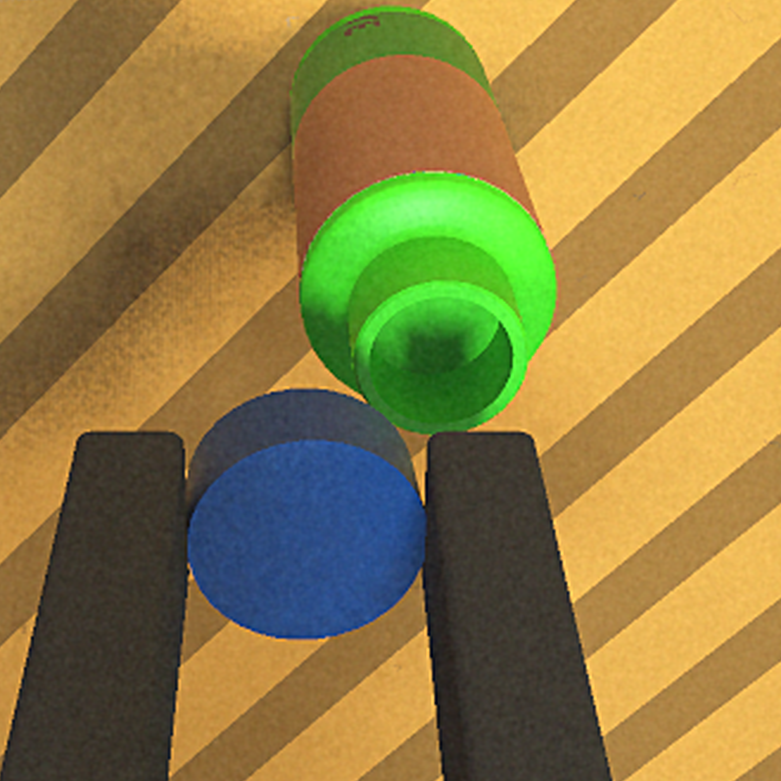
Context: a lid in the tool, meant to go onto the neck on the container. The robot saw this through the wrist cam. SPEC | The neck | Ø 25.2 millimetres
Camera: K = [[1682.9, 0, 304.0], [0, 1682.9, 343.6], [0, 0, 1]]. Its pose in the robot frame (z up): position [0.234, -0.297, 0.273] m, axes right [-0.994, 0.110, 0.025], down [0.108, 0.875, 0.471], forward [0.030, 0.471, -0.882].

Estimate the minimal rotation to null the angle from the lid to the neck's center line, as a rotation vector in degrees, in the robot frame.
[0, 3, 0]
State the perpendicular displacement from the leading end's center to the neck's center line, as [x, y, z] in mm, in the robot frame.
[-20.8, 1.6, 0.0]
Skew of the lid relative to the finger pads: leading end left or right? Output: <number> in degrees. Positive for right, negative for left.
-5
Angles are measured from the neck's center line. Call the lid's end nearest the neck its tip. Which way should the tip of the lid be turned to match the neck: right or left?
Right
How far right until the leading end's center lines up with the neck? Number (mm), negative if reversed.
+20.7
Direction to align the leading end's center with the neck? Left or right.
Right
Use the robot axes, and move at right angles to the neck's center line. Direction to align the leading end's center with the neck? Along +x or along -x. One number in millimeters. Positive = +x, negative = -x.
-20.8
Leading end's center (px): (300, 486)
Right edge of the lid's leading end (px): (413, 469)
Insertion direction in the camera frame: [-0.02, -0.47, 0.88]
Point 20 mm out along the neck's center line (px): (455, 434)
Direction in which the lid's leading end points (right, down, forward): [-0.08, -0.47, 0.88]
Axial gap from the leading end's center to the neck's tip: 31.1 mm
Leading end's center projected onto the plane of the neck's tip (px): (295, 367)
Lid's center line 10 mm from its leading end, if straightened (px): (302, 531)
